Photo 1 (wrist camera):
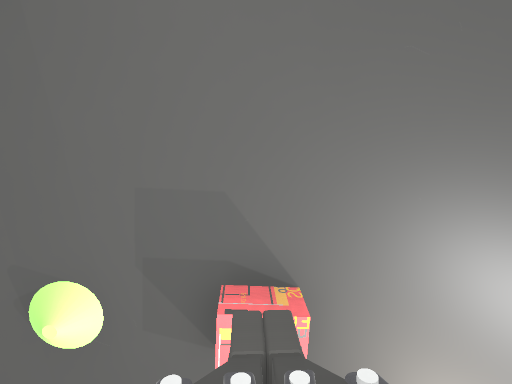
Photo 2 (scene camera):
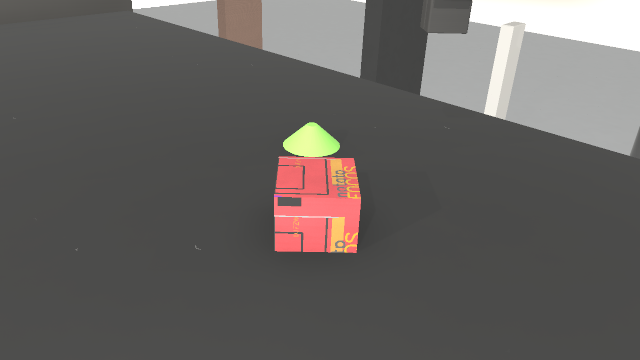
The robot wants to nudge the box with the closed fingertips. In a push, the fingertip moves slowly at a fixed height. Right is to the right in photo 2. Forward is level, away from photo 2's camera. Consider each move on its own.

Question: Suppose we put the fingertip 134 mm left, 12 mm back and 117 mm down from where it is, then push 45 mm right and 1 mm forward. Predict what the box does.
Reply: It slides along with almost no turn.

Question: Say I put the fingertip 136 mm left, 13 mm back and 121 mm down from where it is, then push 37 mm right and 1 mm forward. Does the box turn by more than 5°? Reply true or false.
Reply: false

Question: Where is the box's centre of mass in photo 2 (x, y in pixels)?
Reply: (315, 202)

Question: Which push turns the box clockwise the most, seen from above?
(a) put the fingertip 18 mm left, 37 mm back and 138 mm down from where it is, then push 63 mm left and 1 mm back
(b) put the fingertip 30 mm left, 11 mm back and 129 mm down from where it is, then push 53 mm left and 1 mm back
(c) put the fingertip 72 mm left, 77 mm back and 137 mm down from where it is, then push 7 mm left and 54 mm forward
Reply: (a)

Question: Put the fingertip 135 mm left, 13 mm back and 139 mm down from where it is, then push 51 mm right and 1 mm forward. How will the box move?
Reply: It slides along with almost no turn.

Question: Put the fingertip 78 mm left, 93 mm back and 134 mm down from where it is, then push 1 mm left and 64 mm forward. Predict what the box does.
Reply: It slides along with almost no turn.
